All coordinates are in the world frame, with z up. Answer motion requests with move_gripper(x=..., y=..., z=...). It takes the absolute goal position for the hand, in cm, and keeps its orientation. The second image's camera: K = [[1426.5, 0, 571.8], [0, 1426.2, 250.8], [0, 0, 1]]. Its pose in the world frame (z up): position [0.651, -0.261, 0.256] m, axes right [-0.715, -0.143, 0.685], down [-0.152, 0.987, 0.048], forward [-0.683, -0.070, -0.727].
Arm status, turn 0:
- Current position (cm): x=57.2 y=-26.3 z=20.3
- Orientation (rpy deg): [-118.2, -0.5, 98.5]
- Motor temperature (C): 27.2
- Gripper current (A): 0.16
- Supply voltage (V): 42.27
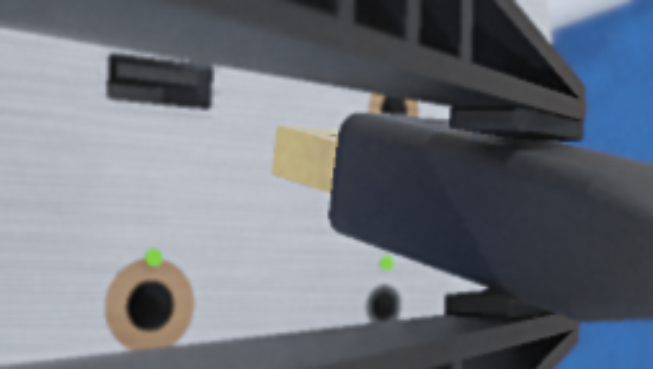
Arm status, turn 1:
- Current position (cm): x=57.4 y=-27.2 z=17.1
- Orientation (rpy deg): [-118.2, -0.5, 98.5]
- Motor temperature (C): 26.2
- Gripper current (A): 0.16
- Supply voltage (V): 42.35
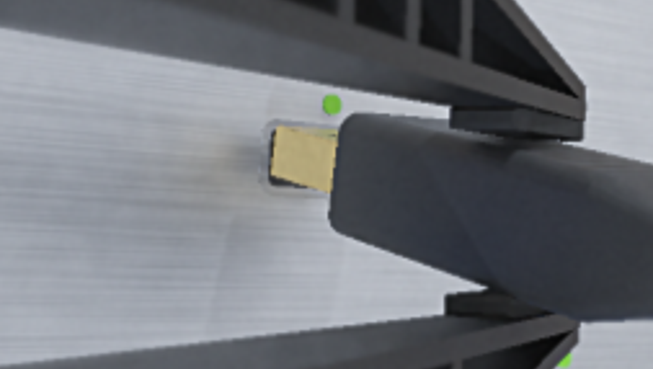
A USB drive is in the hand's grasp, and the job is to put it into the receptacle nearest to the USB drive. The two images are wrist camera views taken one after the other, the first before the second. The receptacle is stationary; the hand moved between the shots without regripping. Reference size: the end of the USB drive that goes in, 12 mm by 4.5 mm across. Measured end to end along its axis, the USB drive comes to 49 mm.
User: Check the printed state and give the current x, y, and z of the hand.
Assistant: x=57.4 y=-27.2 z=17.1
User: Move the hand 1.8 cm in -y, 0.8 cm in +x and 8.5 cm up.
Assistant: move_gripper(x=58.2, y=-29.0, z=25.6)
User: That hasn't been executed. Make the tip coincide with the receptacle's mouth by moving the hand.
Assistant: move_gripper(x=57.2, y=-27.2, z=16.8)
